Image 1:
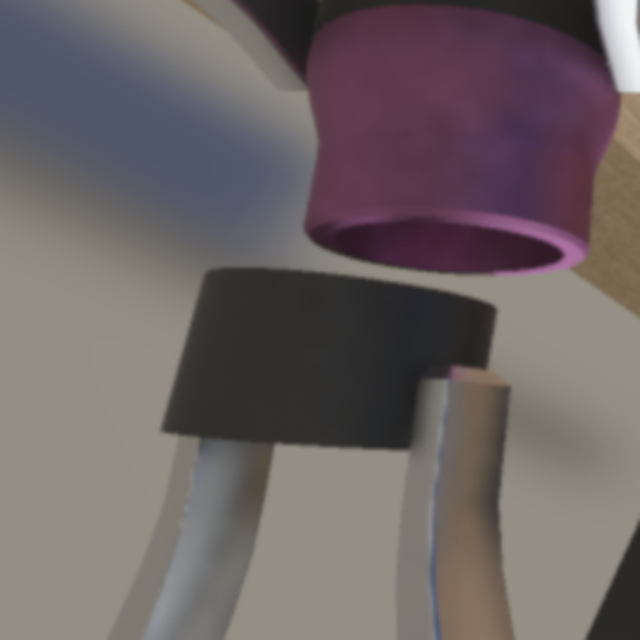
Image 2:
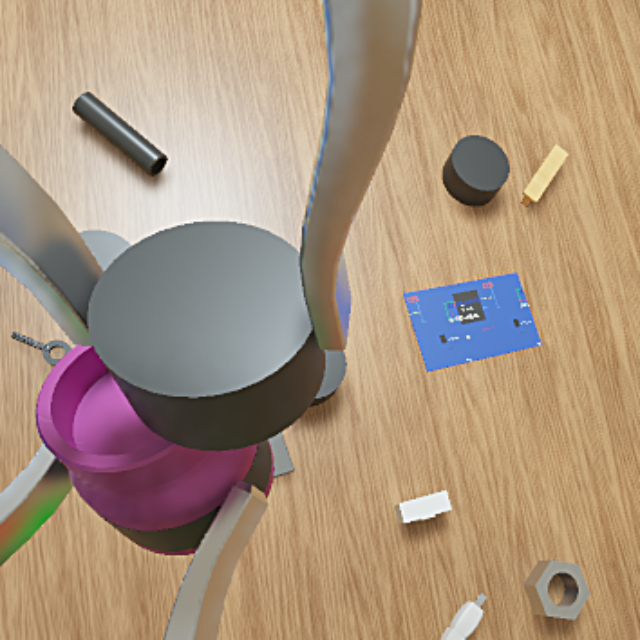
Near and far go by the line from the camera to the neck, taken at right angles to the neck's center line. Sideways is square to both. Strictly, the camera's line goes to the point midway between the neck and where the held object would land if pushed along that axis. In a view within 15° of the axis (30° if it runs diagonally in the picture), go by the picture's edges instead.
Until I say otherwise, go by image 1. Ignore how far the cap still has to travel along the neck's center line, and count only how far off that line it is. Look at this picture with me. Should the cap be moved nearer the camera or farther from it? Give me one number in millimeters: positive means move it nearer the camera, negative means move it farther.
+19.7 mm
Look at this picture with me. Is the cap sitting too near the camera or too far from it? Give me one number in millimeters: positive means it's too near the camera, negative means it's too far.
-19.7 mm
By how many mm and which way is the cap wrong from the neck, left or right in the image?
11.8 mm left
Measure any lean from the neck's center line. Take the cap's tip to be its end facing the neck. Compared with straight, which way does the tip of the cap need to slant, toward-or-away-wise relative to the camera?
Away from the camera
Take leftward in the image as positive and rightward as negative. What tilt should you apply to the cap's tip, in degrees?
3.2°
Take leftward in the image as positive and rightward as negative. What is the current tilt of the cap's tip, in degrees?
-3.2°
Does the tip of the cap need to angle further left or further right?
Further left
